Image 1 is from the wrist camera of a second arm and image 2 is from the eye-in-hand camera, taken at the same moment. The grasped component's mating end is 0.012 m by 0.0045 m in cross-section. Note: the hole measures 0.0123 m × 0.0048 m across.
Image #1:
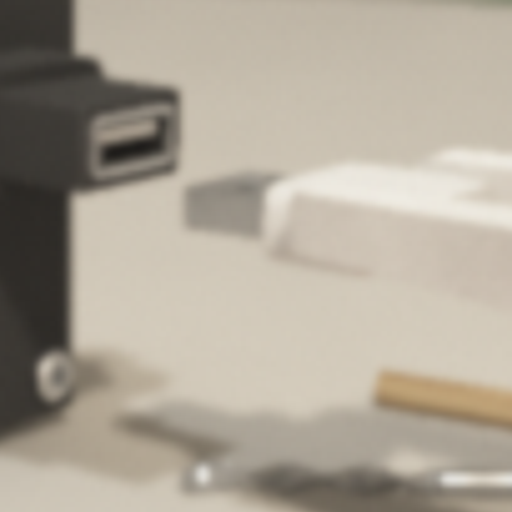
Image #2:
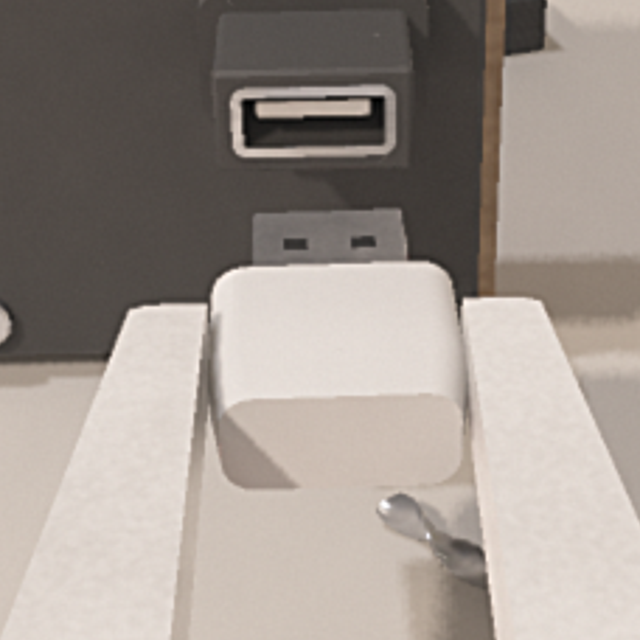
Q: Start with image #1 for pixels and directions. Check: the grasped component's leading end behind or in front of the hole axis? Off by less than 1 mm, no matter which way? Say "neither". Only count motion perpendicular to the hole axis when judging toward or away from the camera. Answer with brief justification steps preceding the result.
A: Image #1: leading end at x=216, y=199, hole at x=133, y=140
Image #2: leading end at x=327, y=234, hole at x=313, y=122
Let g be the gap along the axis, d the offset away from image #1's camera, and s the offset downward in image #1
s ≈ 4.6 mm
In image #1 it looks 9.7 mm out along the axis: 0.78 g + 0.62 d - 0.01 s = 9.7
In image #2 it looks 1.1 mm across the axis (right is positive): 0.98 d - 0.22 s = 1.1
Solving: g = 10.8 mm, d = 2.2 mm
=> Behind
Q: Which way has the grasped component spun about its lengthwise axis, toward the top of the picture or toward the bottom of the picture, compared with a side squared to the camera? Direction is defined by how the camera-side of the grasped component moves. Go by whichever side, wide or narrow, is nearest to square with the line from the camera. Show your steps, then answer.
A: Across its leading end, its midline runs from x=215, y=220 to x=216, y=178
Square to the camera, that would run from x=213, y=220 to x=219, y=178
So it's rolled about 13° toward the bottom of the picture
=> Down
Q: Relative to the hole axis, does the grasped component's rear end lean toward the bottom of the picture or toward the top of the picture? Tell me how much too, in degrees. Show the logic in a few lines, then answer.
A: Leading end at x=216, y=199
10 mm back along its center line: x=293, y=209
If it were straight, that would be at x=292, y=212
The difference has a component of 3.4 px toward the top of the picture
At about 9.79 px/mm, that's 3.4 / 9.79 = 0.3 mm
Its rear end leans asin(0.3 / 10) = 2° that way, so its leading end points toward the bottom of the picture
=> Up, 2°
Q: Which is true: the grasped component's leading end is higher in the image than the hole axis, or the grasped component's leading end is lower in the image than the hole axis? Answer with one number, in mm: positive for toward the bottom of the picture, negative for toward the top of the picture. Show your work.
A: Leading end at x=216, y=199, hole at x=133, y=140
Gap along the axis ≈ 10.7 mm
Pushed straight in, it lands at x=138, y=185
Its miss has a component of 43.1 px toward the bottom of the picture
Scale that way ≈ 9.37 px/mm
Offset = 43.1 / 9.37 = 4.6 mm
=> 4.6
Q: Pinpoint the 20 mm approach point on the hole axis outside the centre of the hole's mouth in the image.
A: x=283, y=165
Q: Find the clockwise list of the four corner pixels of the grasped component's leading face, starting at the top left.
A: x=182, y=186, x=248, y=170, x=248, y=211, x=182, y=229
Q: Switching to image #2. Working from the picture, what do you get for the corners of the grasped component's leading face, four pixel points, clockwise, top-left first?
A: x=253, y=212, x=401, y=207, x=401, y=256, x=255, y=261
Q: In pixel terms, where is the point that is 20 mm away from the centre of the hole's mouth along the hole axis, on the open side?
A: x=314, y=238
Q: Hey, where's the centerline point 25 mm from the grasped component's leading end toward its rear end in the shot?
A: x=338, y=404
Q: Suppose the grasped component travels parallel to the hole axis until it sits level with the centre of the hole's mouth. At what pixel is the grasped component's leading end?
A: x=326, y=173
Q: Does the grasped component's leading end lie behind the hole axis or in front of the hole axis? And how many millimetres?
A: Behind, 5.0 mm
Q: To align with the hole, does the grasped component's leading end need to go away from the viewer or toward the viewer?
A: Toward
